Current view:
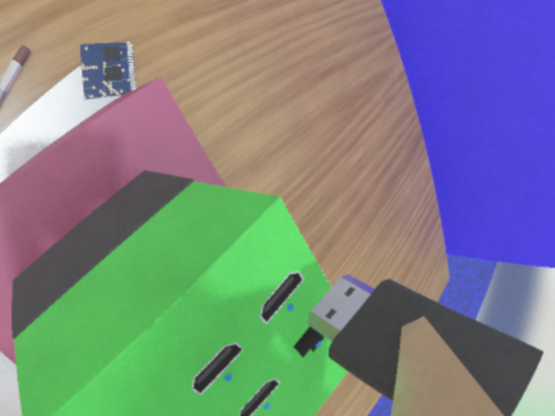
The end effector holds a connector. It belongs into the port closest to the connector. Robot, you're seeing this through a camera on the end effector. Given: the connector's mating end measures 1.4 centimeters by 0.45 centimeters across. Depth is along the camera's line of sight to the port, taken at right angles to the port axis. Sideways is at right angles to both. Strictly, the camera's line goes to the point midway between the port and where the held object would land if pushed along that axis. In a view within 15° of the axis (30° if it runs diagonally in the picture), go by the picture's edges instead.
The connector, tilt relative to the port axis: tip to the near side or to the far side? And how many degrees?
Near side, 8 degrees

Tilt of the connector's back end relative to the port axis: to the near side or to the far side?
Far side

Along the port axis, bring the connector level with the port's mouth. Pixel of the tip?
[290, 283]

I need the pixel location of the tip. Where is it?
[327, 297]

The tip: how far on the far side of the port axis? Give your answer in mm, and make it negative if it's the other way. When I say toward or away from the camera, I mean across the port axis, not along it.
1.4

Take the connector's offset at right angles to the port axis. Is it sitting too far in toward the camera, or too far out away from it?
Too far out away from it

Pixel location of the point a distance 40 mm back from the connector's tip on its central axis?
[493, 390]

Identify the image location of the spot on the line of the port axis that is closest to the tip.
[317, 311]

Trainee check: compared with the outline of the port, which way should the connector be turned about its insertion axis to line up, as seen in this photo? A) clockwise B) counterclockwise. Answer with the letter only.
A

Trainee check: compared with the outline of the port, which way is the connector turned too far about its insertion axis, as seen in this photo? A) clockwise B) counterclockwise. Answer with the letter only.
B

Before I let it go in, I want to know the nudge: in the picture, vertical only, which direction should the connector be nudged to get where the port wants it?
Down

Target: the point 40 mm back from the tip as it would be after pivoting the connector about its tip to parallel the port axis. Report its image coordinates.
[511, 351]

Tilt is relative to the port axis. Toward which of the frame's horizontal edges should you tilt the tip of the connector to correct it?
Toward the bottom edge

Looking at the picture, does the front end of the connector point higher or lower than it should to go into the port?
higher

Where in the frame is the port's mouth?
[281, 295]

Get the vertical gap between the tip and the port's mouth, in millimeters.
11.7 mm
